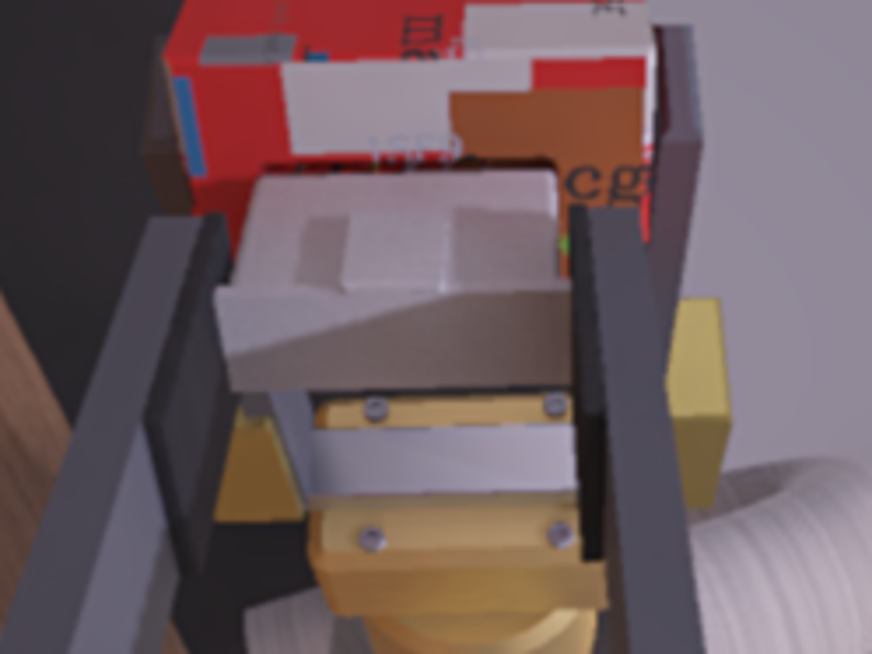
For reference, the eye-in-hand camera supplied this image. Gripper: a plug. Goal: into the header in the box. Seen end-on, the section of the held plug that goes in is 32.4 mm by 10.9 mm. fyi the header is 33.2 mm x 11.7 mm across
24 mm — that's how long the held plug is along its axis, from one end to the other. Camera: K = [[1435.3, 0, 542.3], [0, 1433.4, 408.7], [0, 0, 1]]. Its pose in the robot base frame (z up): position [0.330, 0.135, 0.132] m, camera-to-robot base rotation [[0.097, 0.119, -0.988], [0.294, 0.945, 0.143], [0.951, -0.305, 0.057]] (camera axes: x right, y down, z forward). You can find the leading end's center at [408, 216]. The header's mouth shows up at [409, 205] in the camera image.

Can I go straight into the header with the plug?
Yes. It's lined up and straight, so slide it straight in.
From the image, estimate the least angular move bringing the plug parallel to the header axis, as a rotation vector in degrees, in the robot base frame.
[0, 0, 0]
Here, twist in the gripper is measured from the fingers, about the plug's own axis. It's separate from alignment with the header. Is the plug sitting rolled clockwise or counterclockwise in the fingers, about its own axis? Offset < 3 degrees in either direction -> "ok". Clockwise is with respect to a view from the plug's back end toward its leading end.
ok
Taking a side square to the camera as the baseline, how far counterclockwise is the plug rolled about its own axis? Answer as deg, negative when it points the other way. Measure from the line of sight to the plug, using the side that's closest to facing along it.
8.4
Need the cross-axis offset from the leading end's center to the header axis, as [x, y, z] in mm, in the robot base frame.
[0.0, 0.0, 0.0]
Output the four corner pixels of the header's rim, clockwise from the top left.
[253, 162], [557, 155], [558, 246], [267, 253]
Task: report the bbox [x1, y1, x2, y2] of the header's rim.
[253, 155, 558, 253]
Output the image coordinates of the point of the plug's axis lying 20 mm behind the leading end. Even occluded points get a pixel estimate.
[399, 320]
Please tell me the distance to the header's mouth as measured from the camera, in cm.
16.3 cm
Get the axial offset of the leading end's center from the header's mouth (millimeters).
2 mm
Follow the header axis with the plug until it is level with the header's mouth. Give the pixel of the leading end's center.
[409, 205]
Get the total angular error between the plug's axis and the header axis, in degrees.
0.0 degrees
